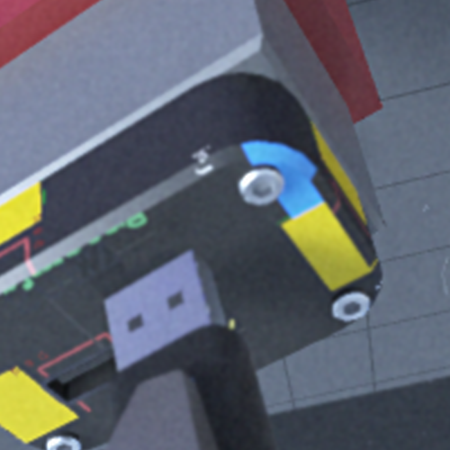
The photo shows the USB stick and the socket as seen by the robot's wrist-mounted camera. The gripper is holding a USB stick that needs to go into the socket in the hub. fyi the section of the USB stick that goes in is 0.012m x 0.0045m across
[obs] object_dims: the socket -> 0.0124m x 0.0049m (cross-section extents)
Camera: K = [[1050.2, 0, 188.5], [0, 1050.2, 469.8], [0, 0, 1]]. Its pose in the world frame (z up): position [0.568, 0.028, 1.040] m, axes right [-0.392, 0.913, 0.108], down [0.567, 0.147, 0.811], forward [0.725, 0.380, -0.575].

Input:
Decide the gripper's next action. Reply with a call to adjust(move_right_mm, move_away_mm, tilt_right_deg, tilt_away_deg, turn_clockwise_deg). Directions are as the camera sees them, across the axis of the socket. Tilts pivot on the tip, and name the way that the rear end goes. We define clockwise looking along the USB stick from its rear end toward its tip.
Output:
adjust(-8.9, 20.4, -4, -2, 0)
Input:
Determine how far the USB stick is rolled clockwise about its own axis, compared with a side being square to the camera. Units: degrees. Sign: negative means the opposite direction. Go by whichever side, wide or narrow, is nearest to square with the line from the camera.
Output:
-23.7
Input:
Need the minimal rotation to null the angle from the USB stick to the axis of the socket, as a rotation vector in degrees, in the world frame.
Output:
[5, 0, 0]
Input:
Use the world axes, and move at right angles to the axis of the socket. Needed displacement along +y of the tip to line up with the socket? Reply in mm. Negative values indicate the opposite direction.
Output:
+0.3
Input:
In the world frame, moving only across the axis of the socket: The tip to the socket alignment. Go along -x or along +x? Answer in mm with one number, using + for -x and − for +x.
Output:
-22.3
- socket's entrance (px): (93, 373)
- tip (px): (157, 284)
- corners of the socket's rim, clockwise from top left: (44, 384), (121, 343), (142, 363), (67, 402)
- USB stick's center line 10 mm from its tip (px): (173, 351)
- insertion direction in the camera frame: [-0.11, -0.81, 0.58]
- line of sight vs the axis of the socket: 49.1°
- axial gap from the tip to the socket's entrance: 5.3 mm
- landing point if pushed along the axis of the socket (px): (153, 252)
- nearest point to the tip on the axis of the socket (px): (95, 405)
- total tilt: 5.0°
